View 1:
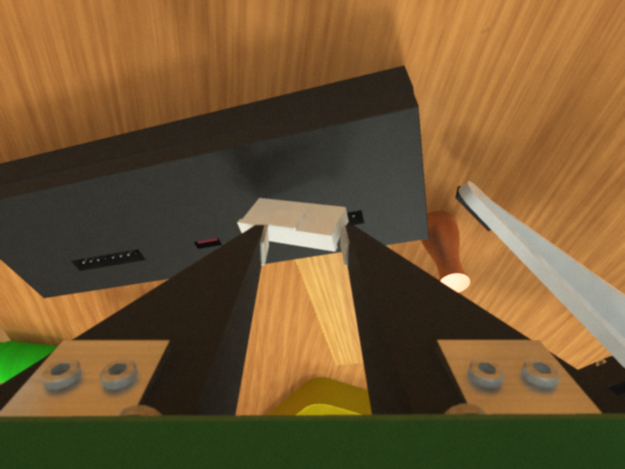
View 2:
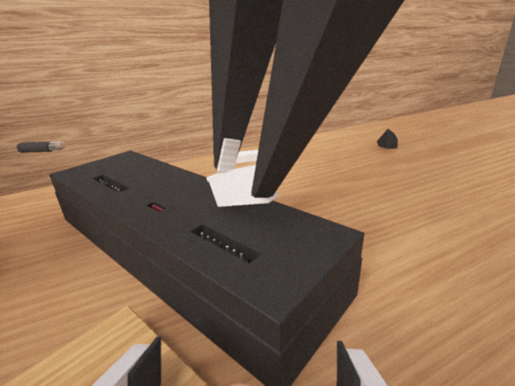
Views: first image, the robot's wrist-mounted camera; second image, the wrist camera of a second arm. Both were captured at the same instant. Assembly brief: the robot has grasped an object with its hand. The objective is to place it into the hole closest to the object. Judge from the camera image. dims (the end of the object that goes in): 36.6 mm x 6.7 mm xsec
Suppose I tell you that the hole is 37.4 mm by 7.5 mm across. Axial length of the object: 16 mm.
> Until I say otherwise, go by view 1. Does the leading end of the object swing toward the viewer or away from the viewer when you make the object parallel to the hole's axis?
Away

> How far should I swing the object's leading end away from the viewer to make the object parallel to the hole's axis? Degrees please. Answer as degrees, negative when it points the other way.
6

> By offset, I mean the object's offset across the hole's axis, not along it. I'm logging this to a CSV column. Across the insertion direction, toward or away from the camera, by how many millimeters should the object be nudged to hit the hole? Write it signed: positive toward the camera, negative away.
-16

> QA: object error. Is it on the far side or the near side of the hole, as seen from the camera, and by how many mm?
Near side, 16 mm

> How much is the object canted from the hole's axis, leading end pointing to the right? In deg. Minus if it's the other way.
21

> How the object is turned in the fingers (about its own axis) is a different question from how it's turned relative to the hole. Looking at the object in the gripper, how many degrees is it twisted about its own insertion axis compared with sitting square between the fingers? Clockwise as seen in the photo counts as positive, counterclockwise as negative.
-14°

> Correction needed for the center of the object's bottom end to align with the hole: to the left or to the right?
Right

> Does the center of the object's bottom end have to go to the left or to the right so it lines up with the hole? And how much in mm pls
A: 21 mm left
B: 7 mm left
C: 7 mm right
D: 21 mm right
C

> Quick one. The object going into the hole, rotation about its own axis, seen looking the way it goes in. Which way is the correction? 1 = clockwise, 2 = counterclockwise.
2

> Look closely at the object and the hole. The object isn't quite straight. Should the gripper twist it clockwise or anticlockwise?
anticlockwise
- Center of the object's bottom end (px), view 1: (302, 208)
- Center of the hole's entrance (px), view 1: (319, 224)
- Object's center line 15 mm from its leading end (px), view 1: (284, 235)
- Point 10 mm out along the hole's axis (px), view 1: (319, 240)
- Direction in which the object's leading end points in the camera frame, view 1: [0.40, -0.67, 0.63]
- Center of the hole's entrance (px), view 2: (223, 242)
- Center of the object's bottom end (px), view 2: (246, 202)
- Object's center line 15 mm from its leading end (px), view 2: (235, 171)
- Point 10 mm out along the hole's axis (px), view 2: (221, 222)
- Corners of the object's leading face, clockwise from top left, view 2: (218, 206), (228, 201), (279, 197), (268, 203)
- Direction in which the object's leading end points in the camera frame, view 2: [0.31, 0.93, 0.18]
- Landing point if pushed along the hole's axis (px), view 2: (247, 222)
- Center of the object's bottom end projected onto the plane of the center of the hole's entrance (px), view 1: (304, 191)

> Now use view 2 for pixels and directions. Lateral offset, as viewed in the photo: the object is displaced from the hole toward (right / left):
Right

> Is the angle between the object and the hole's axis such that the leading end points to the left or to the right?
Right
